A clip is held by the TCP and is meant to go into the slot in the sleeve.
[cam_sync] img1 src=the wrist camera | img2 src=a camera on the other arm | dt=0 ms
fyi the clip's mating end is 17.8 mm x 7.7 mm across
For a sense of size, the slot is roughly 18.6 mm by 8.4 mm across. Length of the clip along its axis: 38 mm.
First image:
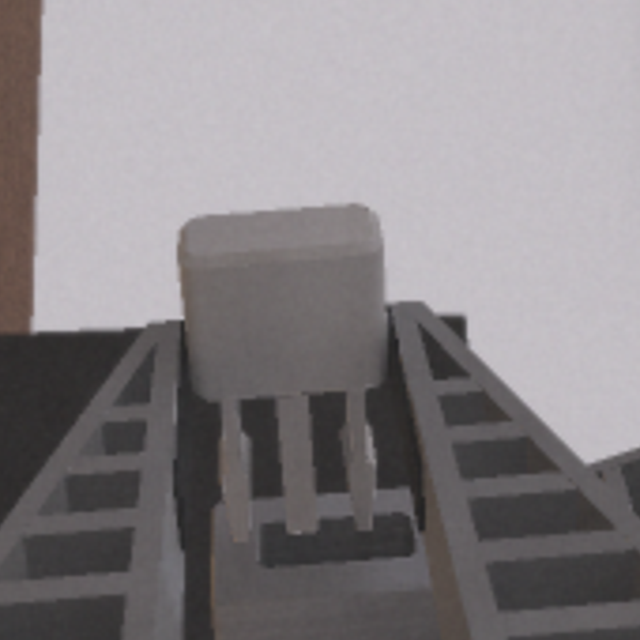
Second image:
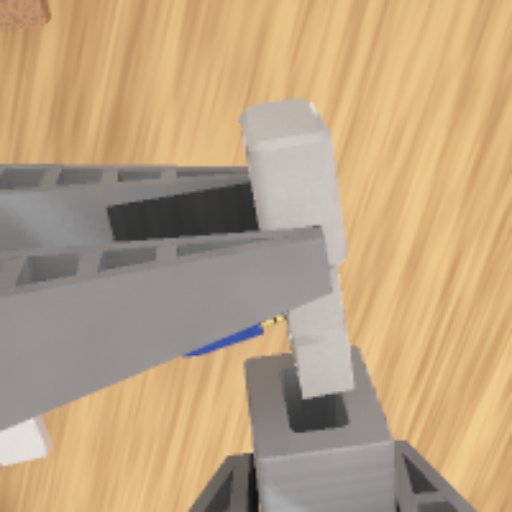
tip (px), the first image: [301, 514]
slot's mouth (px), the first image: [335, 539]
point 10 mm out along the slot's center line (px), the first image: [330, 466]
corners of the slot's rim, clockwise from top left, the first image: [255, 523], [409, 511], [418, 556], [257, 569]
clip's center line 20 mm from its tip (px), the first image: [290, 372]
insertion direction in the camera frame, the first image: [0.06, 0.94, 0.34]
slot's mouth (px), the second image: [312, 396]
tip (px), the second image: [321, 367]
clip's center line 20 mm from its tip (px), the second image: [301, 245]
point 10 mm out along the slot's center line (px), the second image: [308, 336]
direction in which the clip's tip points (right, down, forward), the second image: [0.12, 0.89, 0.44]
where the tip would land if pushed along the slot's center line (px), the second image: [322, 381]
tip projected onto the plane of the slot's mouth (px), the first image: [302, 531]
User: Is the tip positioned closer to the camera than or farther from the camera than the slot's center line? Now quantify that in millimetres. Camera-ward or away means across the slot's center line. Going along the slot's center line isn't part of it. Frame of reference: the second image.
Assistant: 4 mm farther
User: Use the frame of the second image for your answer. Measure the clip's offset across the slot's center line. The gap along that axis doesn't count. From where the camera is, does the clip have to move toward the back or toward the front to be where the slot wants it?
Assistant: front
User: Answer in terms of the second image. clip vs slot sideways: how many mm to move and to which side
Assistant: 2 mm, left
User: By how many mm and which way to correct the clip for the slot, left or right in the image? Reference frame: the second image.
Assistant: 2 mm left
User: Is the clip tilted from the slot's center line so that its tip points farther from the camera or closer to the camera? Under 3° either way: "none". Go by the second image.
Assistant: none
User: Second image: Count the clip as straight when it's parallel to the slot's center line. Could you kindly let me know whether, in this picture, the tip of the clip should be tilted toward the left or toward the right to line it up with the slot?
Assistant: The tip should be tilted toward the left.
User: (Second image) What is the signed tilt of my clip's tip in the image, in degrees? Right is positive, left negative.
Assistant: 4°
